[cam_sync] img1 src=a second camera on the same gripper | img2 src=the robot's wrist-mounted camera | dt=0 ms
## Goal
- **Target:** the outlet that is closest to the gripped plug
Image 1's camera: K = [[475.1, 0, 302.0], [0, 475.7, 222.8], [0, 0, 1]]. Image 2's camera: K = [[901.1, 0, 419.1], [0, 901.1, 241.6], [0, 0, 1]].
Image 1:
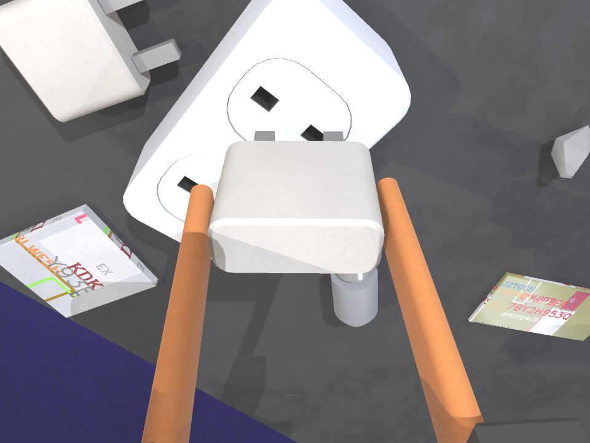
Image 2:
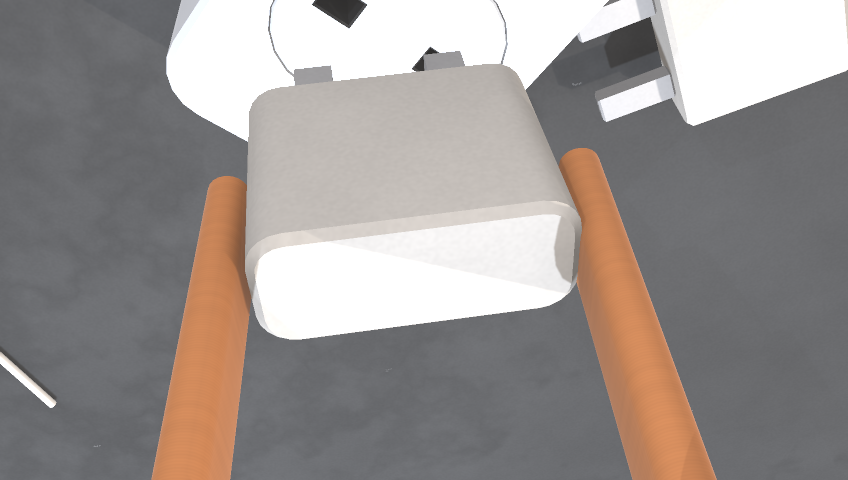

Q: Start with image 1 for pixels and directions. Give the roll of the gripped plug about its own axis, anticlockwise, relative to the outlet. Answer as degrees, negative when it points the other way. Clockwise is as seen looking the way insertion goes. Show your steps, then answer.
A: Across its tip, its midline runs from (255, 135) to (342, 135)
Matched to the outlet, that would run from (264, 109) to (330, 159)
So it's rolled about 41° anticlockwise
Answer: +41
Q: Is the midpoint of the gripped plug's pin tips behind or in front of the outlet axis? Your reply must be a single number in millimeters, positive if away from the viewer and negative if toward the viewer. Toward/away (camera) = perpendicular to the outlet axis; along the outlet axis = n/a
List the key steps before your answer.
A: Image 1: tip at (299, 135), outlet at (290, 118)
Image 2: tip at (378, 68), outlet at (390, 37)
Let g be the gap along the axis, d the offset away from image 1's camera, and s the offset to the right in image 1
s ≈ 2.7 mm
In image 1 it looks 5.7 mm out along the axis: 0.47 g + 0.88 d - 0.02 s = 5.7
In image 2 it looks 4.9 mm out along the axis: 0.46 g - 0.89 d - 0.02 s = 4.9
Solving: g = 11.5 mm, d = 0.4 mm
Answer: +0.4
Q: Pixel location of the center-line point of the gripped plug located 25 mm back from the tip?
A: (297, 180)
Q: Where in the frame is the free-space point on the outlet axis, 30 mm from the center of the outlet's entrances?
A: (291, 167)
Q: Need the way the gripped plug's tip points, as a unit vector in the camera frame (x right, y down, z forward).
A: [0.01, -0.65, 0.76]
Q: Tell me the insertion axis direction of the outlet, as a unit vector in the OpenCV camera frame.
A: [-0.03, -0.65, 0.76]
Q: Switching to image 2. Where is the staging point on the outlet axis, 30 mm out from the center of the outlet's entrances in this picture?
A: (402, 128)
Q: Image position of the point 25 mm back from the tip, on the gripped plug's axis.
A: (393, 150)
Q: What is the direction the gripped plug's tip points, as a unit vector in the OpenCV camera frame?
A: [-0.13, -0.64, 0.76]
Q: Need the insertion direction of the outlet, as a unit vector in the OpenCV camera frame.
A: [-0.09, -0.64, 0.76]
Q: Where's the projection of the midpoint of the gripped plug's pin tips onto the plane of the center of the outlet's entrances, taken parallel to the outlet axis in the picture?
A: (374, 37)
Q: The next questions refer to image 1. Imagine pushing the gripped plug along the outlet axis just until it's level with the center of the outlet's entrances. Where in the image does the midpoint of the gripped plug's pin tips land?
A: (298, 118)
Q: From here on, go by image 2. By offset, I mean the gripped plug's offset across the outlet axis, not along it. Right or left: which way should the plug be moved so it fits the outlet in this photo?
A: right
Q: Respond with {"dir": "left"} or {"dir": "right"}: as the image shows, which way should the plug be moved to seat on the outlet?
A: {"dir": "right"}
